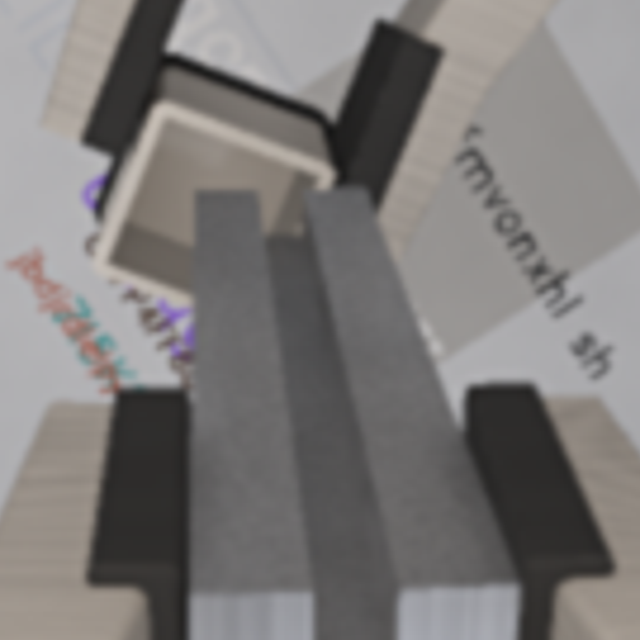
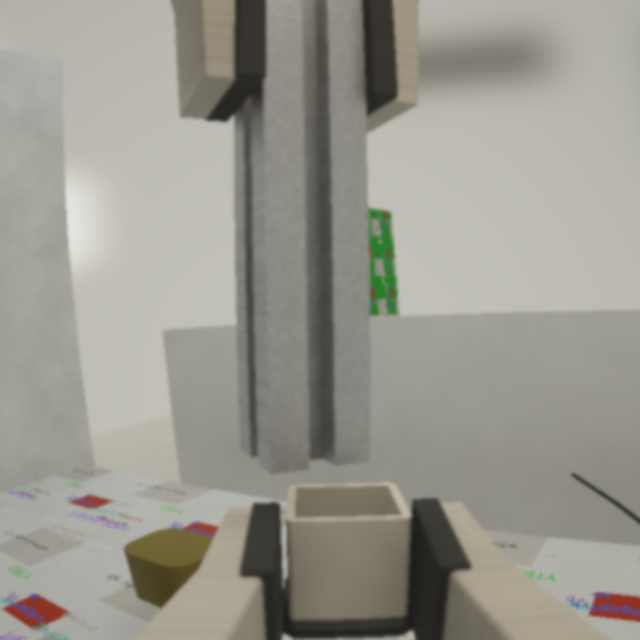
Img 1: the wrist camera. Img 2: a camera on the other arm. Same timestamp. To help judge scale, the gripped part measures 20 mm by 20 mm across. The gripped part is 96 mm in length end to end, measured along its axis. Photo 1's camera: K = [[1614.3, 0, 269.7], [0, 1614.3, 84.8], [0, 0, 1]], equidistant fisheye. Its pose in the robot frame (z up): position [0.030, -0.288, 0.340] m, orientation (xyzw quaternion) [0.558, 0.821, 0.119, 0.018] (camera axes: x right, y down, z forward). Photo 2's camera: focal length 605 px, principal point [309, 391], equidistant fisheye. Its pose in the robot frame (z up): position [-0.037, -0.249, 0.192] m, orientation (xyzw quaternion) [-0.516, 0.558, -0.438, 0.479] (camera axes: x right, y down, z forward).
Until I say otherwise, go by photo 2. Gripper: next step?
Twist the gripped part 22 degrees clockwise, as seen from its tail end. Shift the gripped part 9 mm right. Then guide it straight in.
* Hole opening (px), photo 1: [212, 220]
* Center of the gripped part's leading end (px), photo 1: [279, 270]
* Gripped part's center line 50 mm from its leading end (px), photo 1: [306, 440]
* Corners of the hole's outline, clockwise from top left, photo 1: [165, 115], [320, 176], [257, 321], [105, 263]
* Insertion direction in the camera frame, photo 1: [-0.03, -0.21, 0.98]
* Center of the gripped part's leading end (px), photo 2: [302, 455]
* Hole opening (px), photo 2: [345, 500]
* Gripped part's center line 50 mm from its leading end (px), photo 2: [297, 201]
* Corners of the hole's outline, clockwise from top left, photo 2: [296, 487], [388, 485], [402, 515], [294, 518]
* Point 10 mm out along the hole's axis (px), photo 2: [345, 452]
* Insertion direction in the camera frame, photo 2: [0.02, 0.99, 0.13]
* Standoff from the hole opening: 10 mm
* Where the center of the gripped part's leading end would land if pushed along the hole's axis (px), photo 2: [303, 501]
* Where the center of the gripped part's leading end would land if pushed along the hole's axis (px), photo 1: [276, 245]
